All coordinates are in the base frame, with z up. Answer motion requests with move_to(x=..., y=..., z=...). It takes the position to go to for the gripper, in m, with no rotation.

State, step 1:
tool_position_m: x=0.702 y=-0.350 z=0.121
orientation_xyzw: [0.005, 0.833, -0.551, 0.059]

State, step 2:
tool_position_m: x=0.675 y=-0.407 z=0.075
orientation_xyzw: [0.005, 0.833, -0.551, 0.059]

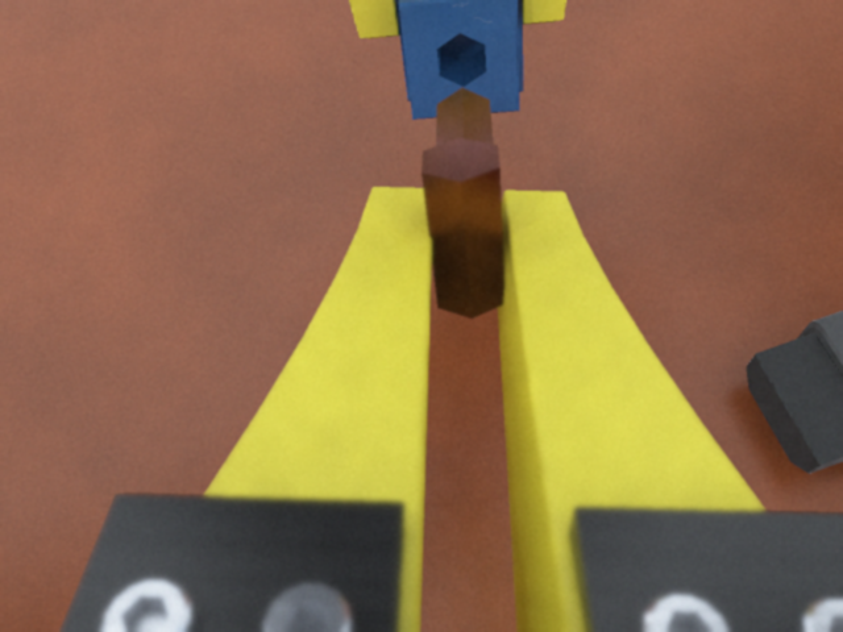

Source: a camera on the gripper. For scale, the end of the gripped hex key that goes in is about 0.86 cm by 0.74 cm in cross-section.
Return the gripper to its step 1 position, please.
move_to(x=0.702, y=-0.350, z=0.121)
